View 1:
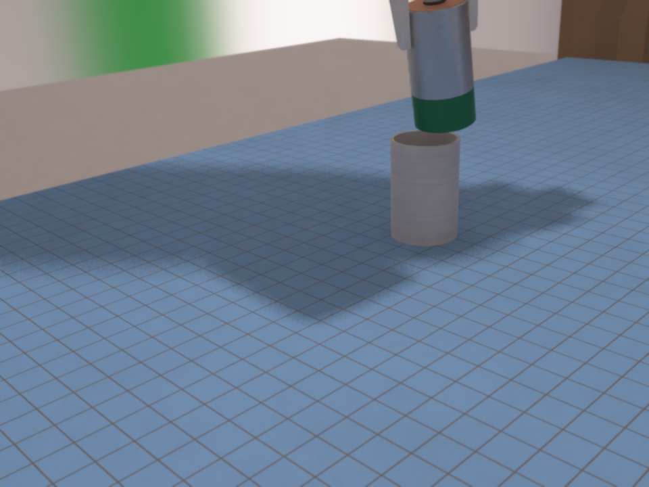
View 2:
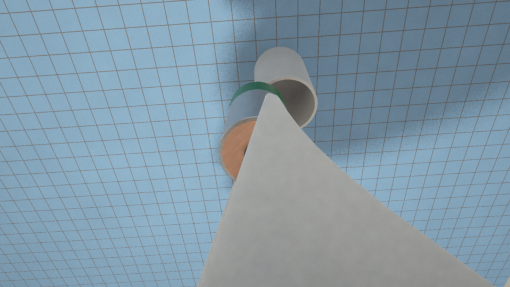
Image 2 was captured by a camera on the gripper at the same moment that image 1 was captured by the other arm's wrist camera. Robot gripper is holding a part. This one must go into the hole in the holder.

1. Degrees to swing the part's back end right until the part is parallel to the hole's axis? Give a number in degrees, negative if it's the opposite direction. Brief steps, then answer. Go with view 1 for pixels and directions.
Leading end at (445, 121)
30 mm back along its center line: (439, 52)
If it were straight, that would be at (446, 49)
The difference has a component of 7.7 px left
At about 2.48 px/mm, that's 7.7 / 2.48 = 3.1 mm
Its back end leans asin(3.1 / 30) = 6° that way, so its leading end points right
Final answer: 6

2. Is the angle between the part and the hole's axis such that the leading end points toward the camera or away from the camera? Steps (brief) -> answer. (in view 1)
If it were straight, the part would be seen about 77° from end-on
It's seen about 69° from end-on
Its back end leans 77 - 69 = 8° toward the camera, so its leading end points away from the camera
Final answer: away

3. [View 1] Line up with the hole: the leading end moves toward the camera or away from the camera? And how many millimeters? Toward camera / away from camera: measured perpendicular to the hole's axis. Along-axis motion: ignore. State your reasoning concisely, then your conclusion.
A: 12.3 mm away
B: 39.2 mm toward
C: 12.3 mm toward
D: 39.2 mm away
View 1: leading end at (445, 121), hole at (425, 138)
View 2: leading end at (257, 109), hole at (286, 106)
Let g be the gap along the axis, d the offset away from view 1's camera, and s the offset to the right in view 1
s ≈ 8.5 mm
In view 1 it looks 6.8 mm out along the axis: 0.97 g + 0.24 d = 6.8
In view 2 it looks -1.4 mm out along the axis: 0.46 g + 0.78 d + 0.42 s = -1.4
Solving: g = 10.1 mm, d = -12.3 mm
Final answer: A
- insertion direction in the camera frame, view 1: [0.04, 0.93, 0.37]
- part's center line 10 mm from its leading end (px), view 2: (257, 115)
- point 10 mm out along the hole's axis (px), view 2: (288, 115)
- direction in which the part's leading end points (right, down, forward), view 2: [0.00, -0.39, 0.92]
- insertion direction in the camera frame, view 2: [-0.02, -0.55, 0.83]
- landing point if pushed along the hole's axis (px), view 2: (257, 99)
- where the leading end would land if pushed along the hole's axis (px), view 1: (444, 145)
